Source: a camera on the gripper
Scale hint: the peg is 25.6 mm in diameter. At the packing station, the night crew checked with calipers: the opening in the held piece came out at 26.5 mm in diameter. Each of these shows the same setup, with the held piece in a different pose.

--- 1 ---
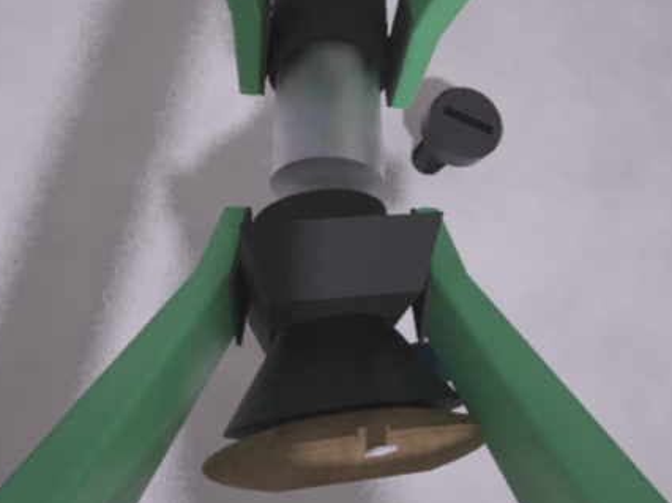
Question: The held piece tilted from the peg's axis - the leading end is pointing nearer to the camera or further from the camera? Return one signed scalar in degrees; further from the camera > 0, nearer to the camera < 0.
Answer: 1

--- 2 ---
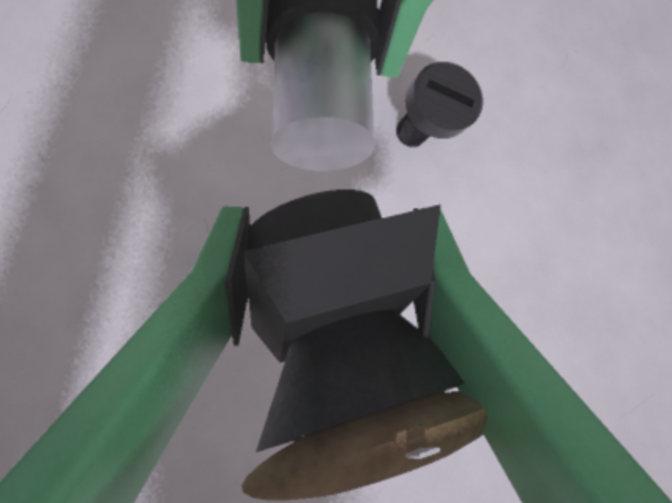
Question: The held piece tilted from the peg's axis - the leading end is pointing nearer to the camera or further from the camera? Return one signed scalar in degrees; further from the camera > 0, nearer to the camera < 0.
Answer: -1

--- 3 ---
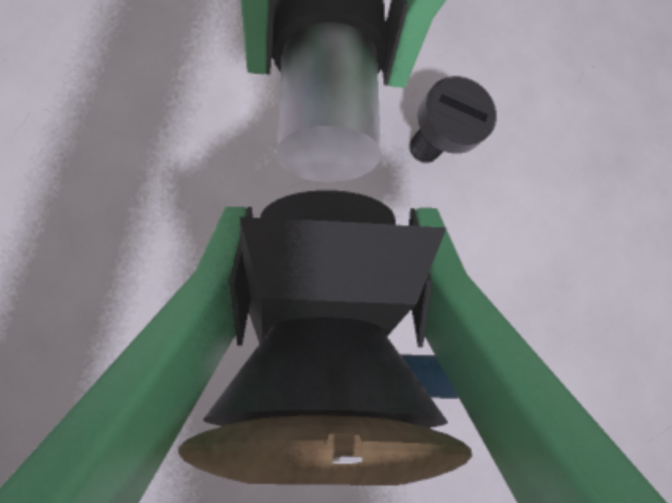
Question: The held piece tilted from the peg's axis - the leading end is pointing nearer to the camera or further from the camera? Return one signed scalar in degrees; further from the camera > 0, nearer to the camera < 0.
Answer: 0
